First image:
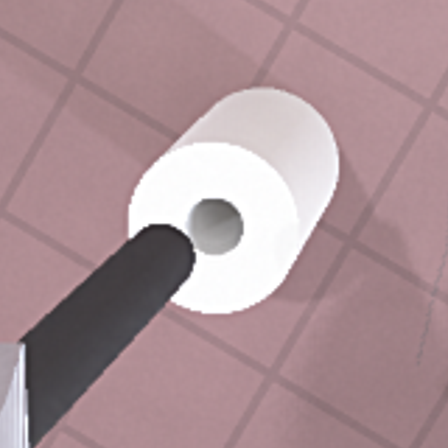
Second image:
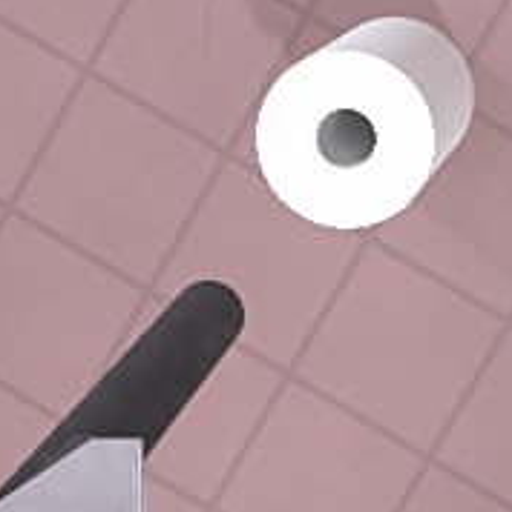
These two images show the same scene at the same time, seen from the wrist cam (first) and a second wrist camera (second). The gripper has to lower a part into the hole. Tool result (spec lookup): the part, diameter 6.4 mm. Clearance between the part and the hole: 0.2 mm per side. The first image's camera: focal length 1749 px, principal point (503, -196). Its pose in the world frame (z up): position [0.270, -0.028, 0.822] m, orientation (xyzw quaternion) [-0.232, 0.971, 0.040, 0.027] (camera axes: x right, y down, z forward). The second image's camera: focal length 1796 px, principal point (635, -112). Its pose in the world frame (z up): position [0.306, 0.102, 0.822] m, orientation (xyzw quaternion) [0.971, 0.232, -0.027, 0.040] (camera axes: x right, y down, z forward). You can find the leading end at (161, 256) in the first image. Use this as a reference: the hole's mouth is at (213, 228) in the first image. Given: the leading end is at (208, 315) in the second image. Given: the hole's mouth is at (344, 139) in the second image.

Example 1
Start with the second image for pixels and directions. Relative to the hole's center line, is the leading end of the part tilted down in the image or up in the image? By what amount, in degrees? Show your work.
Leading end at (208, 315)
20 mm back along its center line: (143, 393)
If it were straight, that would be at (129, 392)
The difference has a component of 0.3 px down in the image
At about 12.53 px/mm, that's 0.3 / 12.53 = 0.0 mm
Its back end leans asin(0.0 / 20) = 0° that way
Answer: 0°

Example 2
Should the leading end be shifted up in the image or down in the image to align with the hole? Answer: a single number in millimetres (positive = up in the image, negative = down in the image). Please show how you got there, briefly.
Leading end at (208, 315), hole at (344, 139)
Gap along the axis ≈ 35.8 mm
Pushed straight in, it lands at (310, 216)
Its miss has a component of 77.5 px down in the image
Scale that way ≈ 9.05 px/mm
Offset = 77.5 / 9.05 = 8.6 mm
Answer: +8.6

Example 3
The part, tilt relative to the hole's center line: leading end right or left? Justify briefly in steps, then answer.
Leading end at (208, 315)
20 mm back along its center line: (143, 393)
If it were straight, that would be at (129, 392)
The difference has a component of 13.9 px right
At about 12.57 px/mm, that's 13.9 / 12.57 = 1.1 mm
Its back end leans asin(1.1 / 20) = 3° that way, so its leading end points left
Answer: left
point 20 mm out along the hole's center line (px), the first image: (166, 288)
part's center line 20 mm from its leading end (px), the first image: (81, 336)
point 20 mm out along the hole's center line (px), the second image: (297, 181)
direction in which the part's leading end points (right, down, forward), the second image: [0.02, -0.07, 1.00]
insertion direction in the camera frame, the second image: [0.07, -0.06, 1.00]
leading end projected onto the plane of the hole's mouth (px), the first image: (247, 153)

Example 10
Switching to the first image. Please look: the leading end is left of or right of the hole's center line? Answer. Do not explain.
right

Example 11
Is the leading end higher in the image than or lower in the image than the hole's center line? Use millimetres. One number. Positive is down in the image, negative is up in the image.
-8.6

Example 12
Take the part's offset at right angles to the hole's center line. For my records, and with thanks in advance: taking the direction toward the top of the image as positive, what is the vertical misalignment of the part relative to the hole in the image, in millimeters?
+8.6 mm
